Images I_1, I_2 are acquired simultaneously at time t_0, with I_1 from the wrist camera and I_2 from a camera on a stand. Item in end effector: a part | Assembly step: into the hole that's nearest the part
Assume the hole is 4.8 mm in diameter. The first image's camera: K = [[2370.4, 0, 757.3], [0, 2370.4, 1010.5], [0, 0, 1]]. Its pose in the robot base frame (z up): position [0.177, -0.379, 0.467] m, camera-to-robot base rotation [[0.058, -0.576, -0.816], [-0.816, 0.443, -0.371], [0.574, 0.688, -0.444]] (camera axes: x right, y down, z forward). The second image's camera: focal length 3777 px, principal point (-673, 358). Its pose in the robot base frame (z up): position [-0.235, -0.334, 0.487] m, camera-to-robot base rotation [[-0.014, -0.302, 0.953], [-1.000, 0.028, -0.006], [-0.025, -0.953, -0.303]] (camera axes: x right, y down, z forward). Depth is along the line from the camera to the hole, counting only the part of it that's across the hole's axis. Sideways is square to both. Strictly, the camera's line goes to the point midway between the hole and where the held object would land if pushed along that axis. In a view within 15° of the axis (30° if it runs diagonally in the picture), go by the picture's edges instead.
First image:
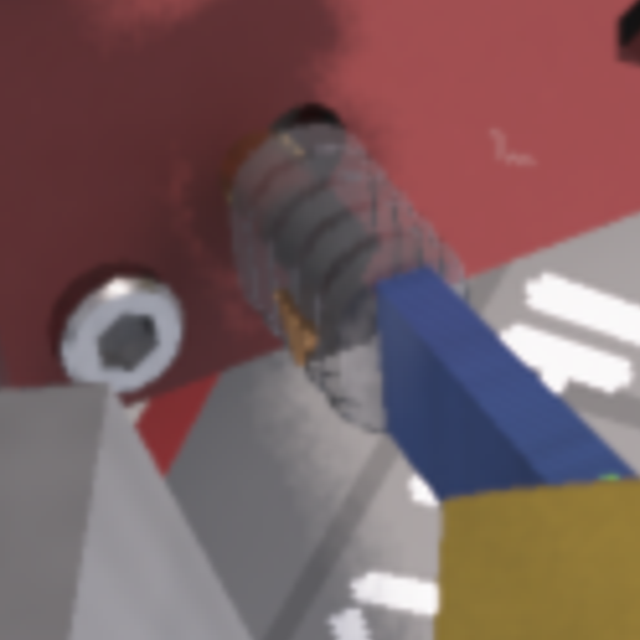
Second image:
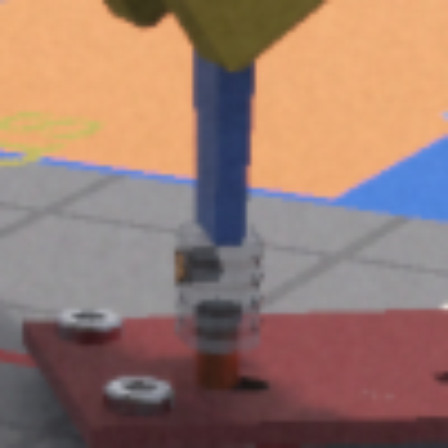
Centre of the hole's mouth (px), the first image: (302, 149)
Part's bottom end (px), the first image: (257, 167)
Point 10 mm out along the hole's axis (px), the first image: (407, 261)
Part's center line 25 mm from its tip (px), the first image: (518, 484)
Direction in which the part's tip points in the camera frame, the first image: [-0.55, -0.71, 0.44]
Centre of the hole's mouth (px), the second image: (244, 384)
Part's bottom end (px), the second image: (216, 383)
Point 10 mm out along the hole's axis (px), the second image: (249, 283)
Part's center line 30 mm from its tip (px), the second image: (223, 77)
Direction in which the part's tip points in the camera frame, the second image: [0.05, 0.95, 0.32]
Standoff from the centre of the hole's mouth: 0.2 mm
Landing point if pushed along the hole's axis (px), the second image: (216, 385)
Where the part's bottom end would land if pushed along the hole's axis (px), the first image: (255, 165)

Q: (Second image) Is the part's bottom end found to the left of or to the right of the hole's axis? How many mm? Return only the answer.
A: Left, 2.5 mm

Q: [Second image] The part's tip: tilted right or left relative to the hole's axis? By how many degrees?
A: Right, 1°

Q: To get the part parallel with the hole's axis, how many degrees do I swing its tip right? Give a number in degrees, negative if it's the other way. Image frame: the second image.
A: -1

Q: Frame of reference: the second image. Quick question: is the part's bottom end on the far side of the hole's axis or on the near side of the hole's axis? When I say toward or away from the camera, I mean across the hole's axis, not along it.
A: Near side

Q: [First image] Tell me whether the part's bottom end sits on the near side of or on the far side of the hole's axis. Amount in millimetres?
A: Near side, 1.3 mm

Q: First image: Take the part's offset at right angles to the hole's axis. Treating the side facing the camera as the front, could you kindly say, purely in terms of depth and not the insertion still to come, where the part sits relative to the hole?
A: In front of it
